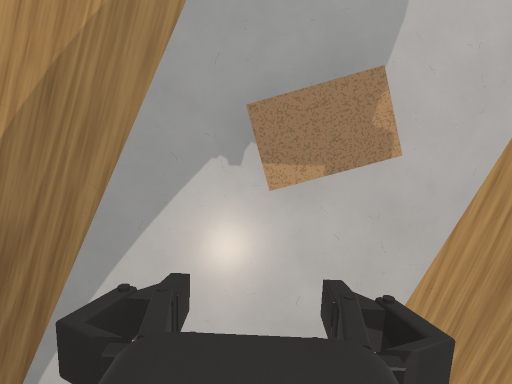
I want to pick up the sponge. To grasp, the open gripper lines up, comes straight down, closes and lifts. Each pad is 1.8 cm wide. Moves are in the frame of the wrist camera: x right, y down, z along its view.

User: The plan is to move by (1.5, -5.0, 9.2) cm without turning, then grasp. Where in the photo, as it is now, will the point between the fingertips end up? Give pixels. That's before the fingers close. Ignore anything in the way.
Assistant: (276, 186)

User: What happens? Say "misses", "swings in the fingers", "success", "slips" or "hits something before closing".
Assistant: misses

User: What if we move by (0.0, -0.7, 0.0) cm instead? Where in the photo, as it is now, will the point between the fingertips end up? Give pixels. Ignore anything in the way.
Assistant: (255, 280)

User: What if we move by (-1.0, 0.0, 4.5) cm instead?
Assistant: (238, 270)

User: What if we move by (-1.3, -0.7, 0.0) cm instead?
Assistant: (227, 279)

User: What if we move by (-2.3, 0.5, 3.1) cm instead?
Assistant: (213, 285)

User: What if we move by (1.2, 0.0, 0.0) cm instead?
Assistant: (281, 294)

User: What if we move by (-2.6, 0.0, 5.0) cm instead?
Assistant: (213, 268)

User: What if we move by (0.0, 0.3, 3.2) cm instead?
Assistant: (255, 280)

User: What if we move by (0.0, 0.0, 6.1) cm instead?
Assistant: (255, 264)
